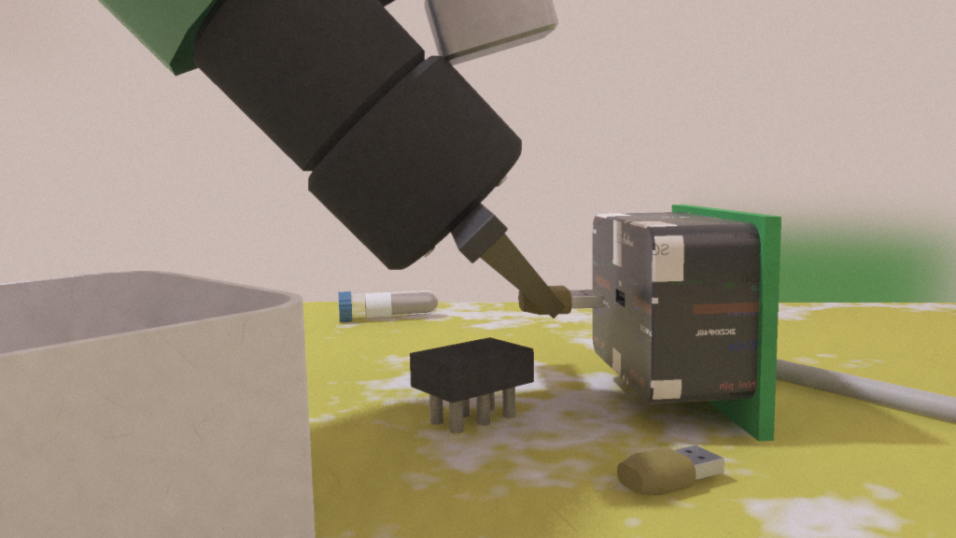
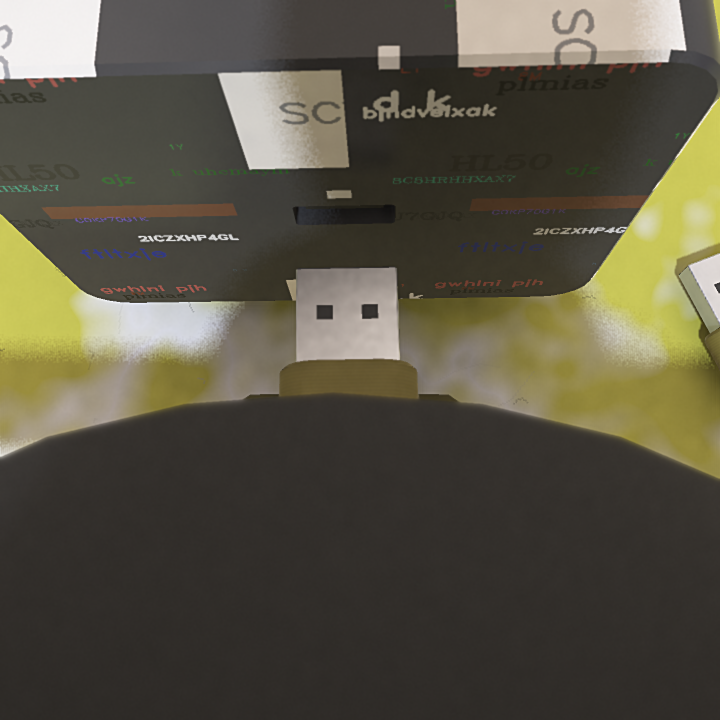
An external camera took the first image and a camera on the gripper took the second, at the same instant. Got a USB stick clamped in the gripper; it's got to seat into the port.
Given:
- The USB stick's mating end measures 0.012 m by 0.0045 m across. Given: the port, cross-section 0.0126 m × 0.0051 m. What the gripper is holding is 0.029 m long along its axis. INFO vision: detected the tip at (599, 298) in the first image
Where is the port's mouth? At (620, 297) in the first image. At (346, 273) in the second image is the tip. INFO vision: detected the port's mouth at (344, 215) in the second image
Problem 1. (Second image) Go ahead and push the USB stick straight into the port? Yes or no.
Yes. It's lined up and straight, so slide it straight in.
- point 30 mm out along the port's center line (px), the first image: (539, 300)
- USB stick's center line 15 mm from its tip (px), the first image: (559, 299)
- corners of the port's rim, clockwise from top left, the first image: (615, 288), (625, 293), (625, 307), (615, 301)
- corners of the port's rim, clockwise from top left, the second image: (292, 206), (395, 204), (395, 223), (296, 225)
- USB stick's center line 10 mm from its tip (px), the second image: (348, 352)
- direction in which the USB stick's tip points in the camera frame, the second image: [-0.02, -0.96, 0.28]
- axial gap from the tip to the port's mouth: 7.9 mm
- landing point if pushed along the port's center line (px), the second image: (346, 214)
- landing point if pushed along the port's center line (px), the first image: (620, 297)
